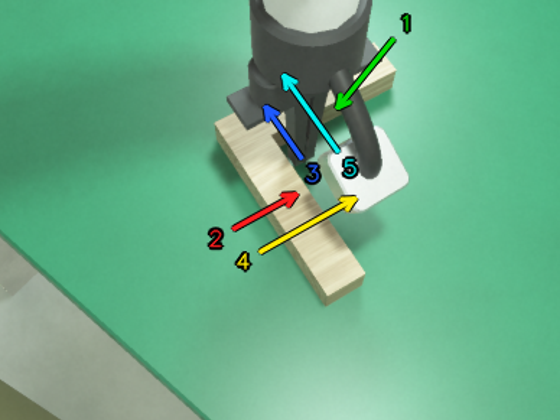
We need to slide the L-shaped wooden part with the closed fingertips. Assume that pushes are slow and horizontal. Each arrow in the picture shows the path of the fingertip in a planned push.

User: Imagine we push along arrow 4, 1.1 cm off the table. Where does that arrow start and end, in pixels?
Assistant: From (260, 251) to (354, 198)

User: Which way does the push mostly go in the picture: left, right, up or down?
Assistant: right

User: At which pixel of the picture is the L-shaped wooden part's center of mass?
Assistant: (302, 155)

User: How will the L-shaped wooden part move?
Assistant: It slides, and turns counterclockwise by about 30° (seen from above).
